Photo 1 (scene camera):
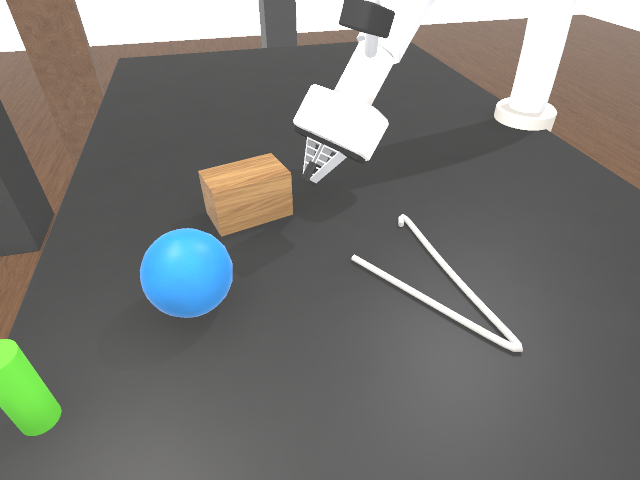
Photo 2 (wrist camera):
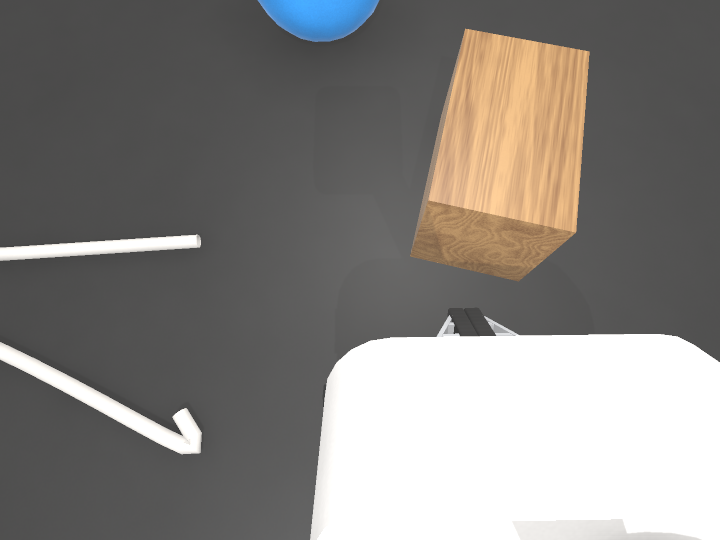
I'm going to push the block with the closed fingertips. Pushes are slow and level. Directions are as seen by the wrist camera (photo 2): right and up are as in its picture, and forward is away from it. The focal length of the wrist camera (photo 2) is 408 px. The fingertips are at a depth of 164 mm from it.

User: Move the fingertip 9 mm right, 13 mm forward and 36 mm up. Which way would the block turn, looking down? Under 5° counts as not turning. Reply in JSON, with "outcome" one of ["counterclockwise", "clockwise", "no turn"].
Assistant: {"outcome": "no turn"}

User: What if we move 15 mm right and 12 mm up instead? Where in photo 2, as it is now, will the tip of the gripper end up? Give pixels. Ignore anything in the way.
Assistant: [499, 295]
